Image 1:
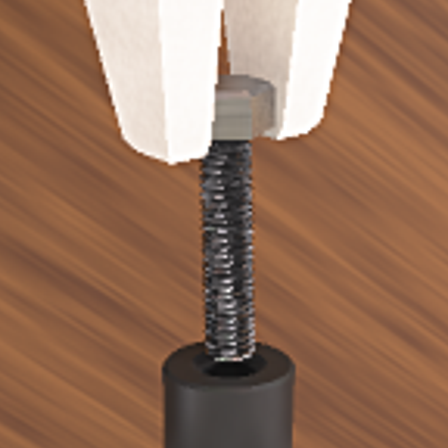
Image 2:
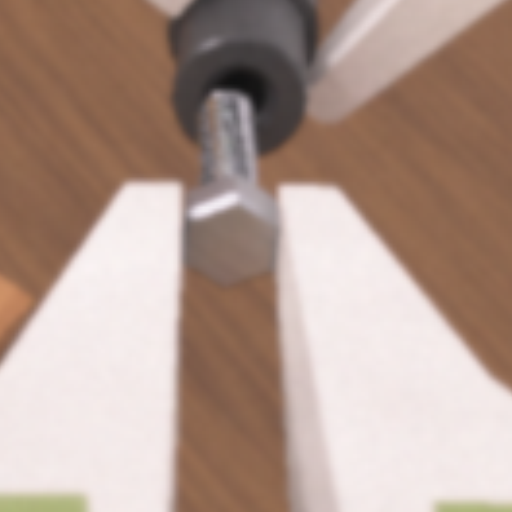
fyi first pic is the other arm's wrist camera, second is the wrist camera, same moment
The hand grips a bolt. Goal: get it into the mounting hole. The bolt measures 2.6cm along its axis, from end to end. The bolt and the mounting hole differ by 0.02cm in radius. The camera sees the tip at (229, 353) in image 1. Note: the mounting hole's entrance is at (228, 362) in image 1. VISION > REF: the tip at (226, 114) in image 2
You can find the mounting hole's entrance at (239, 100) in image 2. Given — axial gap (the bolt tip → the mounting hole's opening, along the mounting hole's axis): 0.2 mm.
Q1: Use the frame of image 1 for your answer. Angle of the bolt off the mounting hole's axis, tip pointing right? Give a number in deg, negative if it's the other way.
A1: 2
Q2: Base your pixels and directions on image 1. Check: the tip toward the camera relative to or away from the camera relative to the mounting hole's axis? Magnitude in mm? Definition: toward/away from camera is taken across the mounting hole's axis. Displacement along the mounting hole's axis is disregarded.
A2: 1.8 mm away
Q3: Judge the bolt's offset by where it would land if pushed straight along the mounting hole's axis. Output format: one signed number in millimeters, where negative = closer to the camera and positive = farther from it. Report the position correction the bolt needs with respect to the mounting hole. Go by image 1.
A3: -1.8
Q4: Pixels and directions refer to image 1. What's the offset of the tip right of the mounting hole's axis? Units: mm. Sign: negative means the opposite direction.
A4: 0.1
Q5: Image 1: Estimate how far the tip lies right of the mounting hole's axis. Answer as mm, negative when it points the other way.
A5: 0.1
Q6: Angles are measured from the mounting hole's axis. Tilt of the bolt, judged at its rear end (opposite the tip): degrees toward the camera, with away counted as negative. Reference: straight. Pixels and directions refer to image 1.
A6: 2°
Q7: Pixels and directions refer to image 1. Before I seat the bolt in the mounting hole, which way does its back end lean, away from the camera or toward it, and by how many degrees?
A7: Toward the camera, by 2 degrees.
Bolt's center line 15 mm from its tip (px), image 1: (226, 203)
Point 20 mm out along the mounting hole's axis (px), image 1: (231, 155)
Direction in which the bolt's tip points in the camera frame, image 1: [0.03, 0.87, 0.49]
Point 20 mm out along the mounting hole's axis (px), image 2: (233, 195)
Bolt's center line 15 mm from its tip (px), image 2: (228, 184)
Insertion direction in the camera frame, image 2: [0.06, -0.44, 0.89]
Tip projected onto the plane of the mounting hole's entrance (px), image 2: (226, 113)
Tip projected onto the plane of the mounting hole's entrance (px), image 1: (229, 355)
